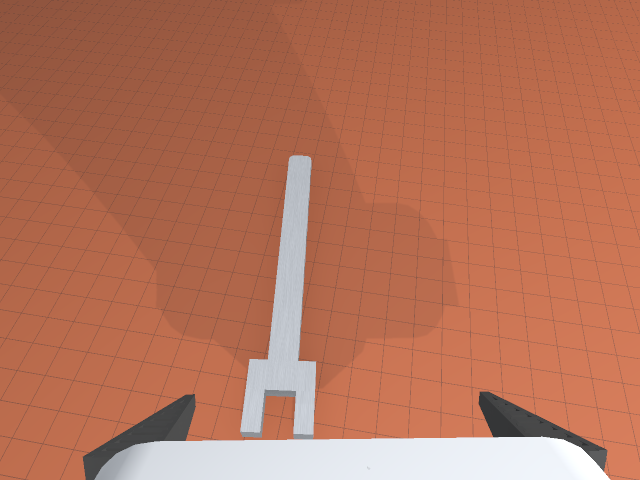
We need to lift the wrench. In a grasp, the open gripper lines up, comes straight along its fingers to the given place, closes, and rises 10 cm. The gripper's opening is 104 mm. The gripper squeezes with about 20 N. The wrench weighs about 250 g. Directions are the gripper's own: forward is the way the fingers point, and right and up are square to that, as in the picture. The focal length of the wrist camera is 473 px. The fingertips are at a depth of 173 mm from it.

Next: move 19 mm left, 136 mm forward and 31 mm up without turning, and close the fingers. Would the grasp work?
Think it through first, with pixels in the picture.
Open fingertips: (213, 234) and (378, 234)
Their height above the table: 8 mm
Way in: clear.
The fingers overlap it by 6 mm from their tips.
Width at the pads: 15 mm
Once gripped, the pads press on it about 5° from head-on.
Weight: about 250 g
Center of mass: (290, 283)
The pads can hold that.
Answer: Yes.

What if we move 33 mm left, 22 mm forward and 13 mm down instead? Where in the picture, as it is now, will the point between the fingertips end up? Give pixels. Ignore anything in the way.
(255, 398)

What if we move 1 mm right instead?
(340, 399)
